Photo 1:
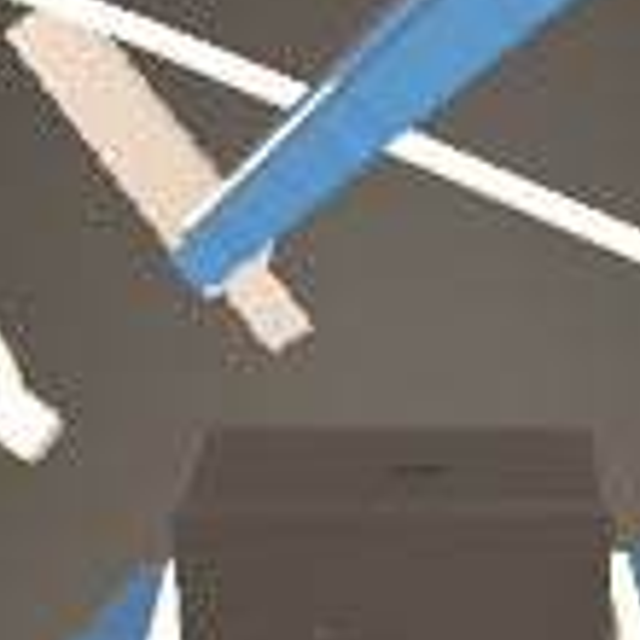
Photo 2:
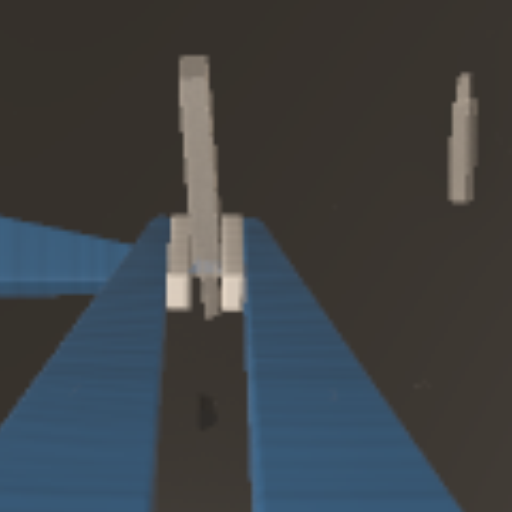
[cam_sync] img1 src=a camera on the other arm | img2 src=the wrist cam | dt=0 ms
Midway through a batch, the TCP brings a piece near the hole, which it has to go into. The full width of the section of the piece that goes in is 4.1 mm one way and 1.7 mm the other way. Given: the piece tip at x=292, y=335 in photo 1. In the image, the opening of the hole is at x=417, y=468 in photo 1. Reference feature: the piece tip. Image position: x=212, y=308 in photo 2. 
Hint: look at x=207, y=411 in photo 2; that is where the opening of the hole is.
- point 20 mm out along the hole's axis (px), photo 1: x=413, y=232
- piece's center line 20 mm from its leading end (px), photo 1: x=139, y=141
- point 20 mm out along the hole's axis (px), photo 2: x=208, y=363
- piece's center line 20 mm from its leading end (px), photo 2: x=200, y=167
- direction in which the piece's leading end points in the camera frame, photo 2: [0.04, 0.88, 0.48]
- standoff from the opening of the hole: 11.4 mm
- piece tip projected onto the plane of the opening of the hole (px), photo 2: x=211, y=339
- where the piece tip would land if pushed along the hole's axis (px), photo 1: x=297, y=467
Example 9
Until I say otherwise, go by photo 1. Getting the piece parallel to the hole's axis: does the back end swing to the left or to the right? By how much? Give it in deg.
34° right
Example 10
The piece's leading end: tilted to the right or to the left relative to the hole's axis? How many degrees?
34° right
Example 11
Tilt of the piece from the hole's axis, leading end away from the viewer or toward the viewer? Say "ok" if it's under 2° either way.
away
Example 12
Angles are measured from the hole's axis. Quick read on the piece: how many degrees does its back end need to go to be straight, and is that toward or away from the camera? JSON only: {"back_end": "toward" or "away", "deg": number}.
{"back_end": "away", "deg": 3}
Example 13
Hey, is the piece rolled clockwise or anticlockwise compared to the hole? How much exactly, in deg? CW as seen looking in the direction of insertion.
Unclear from this view: probably between 5° clockwise and 26° anticlockwise. A closer look or another angle would help.
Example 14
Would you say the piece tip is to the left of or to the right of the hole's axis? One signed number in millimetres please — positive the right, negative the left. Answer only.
-9.8
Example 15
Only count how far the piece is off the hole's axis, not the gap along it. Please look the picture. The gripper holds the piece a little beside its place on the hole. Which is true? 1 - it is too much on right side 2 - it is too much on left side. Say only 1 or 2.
2
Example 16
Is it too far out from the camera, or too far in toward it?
Too far out from the camera, 1.1 mm.
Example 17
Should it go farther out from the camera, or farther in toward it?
Farther in toward the camera, 1.1 mm.
